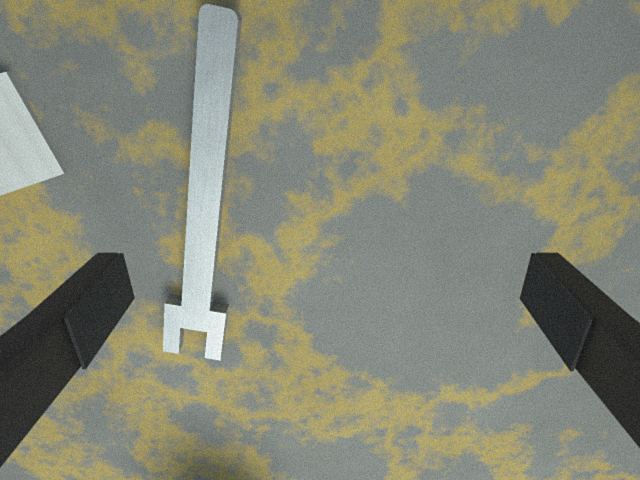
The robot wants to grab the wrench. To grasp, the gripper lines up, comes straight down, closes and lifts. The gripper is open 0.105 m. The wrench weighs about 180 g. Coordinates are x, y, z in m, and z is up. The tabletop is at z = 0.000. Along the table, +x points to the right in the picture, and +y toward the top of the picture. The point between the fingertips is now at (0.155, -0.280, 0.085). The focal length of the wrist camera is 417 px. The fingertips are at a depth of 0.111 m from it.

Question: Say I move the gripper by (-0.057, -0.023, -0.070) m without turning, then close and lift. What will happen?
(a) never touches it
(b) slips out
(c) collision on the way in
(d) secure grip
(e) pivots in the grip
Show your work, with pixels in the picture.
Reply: Open fingertips: (78, 235) and (315, 234)
Their height above the table: 0.016 m
Way in: clear.
Between the pads: nothing. They close 0.007 m short of it.
Answer: a

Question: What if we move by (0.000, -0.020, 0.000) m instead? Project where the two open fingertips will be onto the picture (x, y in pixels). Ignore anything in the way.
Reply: (143, 333) and (509, 334)

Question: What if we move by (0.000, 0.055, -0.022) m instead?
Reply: (119, 43) and (537, 40)
